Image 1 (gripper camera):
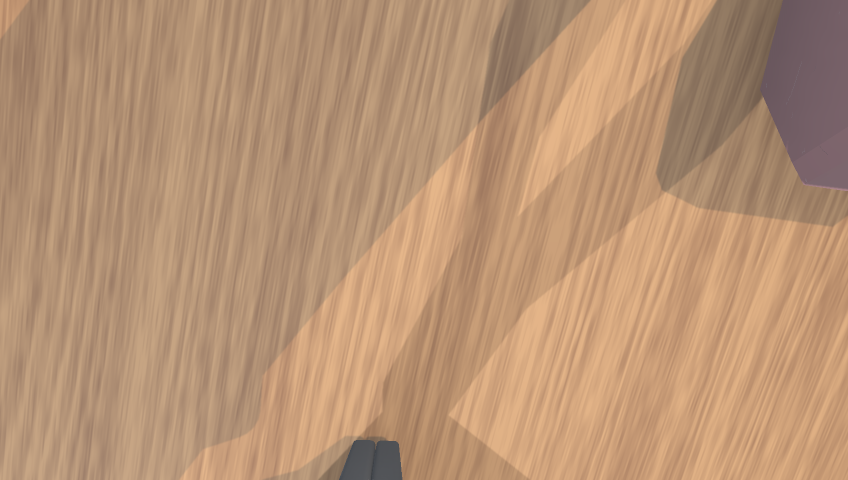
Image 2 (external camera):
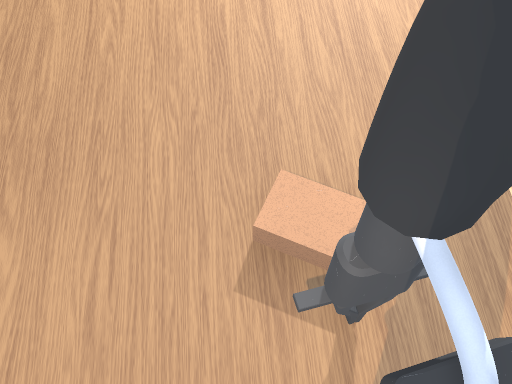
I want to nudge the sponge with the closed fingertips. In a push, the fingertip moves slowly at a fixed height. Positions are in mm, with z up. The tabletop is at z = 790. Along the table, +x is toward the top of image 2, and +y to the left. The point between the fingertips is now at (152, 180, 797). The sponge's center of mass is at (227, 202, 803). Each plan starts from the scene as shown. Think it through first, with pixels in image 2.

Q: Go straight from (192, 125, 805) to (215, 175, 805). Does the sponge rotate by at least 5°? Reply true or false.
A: Center of mass: (318, 224)
Path: (414, 262) to (351, 236)
The line of the push goes through the center of mass.
That leaves almost no lever to turn it.
Answer: false

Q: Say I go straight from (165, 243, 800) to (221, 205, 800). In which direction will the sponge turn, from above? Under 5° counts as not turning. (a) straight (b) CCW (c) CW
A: Center of mass: (318, 224)
Path: (271, 294) to (315, 232)
Looking along the push, its line passes 1 mm right of the center of mass.
That leaves almost no lever to turn it.
Answer: a

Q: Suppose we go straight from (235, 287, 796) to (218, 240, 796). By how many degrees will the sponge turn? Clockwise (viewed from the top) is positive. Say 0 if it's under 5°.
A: Center of mass: (318, 224)
Path: (218, 219) to (272, 237)
Looking along the push, its line passes 22 mm right of the center of mass.
Pushing on the right turns it counterclockwise.
Answer: -12
